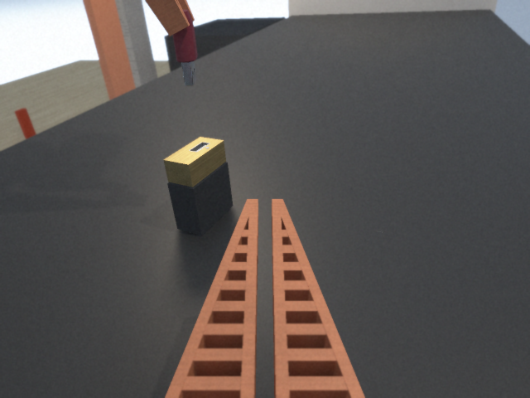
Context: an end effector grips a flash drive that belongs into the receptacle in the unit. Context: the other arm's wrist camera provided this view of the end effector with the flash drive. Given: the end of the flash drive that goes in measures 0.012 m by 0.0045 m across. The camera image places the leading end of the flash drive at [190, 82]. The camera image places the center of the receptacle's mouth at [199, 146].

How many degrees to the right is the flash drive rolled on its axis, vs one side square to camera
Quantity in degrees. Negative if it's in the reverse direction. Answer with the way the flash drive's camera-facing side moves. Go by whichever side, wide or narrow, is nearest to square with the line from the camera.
-10.4
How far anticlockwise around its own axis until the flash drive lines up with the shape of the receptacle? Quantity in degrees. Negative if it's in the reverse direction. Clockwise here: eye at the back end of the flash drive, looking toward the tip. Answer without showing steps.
-28.3
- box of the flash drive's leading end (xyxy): [184, 79, 196, 86]
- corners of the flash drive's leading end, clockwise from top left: [188, 79], [196, 79], [193, 85], [184, 86]
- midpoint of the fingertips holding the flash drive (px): [182, 27]
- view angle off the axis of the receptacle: 67.6°
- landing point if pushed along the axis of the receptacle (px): [201, 147]
